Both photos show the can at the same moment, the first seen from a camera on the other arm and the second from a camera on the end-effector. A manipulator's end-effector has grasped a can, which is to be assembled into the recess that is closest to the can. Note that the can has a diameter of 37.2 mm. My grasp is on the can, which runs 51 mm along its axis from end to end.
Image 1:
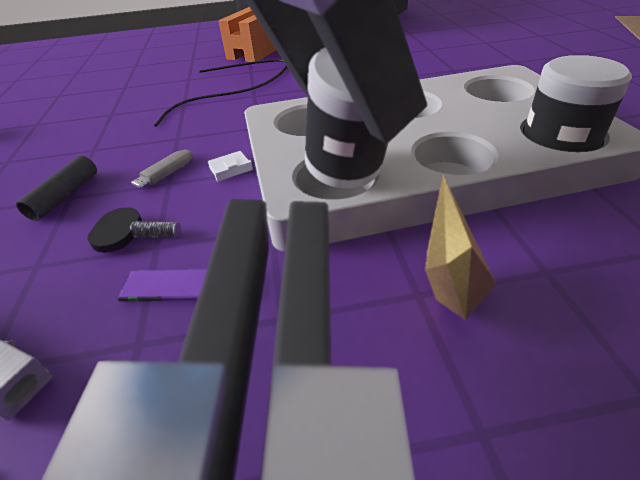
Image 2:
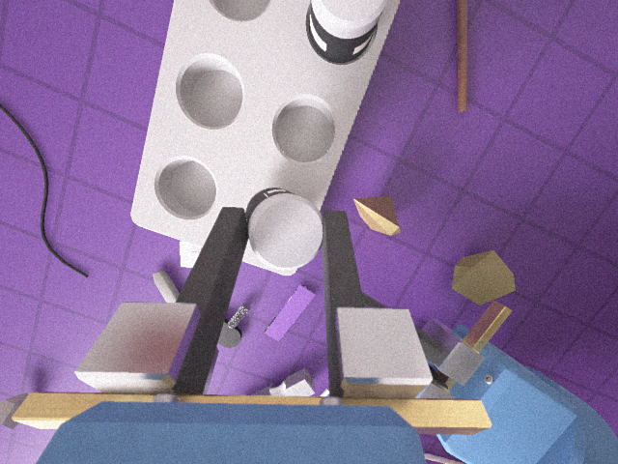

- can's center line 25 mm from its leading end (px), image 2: [279, 223]
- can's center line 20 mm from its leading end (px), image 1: [348, 129]
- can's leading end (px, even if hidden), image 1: [343, 161]
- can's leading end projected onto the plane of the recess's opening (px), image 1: [343, 170]
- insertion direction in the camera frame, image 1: [0.06, 0.74, 0.67]
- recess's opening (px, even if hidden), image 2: [274, 220]
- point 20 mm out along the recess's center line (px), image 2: [270, 226]
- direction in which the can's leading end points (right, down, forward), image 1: [-0.06, 0.54, 0.84]
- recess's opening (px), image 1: [335, 173]
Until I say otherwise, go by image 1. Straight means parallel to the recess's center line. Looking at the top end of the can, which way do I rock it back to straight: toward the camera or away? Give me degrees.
Away from the camera, 15°
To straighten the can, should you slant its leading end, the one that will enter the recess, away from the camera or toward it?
toward
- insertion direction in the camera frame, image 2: [-0.01, -0.23, 0.97]
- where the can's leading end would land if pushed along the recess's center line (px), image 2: [274, 213]
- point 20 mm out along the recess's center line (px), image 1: [333, 136]
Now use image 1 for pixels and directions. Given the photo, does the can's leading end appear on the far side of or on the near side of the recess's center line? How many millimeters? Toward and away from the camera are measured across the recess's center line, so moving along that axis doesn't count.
2.6 mm to the far side
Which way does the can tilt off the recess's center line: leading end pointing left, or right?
left
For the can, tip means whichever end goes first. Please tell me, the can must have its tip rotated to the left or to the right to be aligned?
To the right.
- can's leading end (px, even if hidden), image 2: [273, 214]
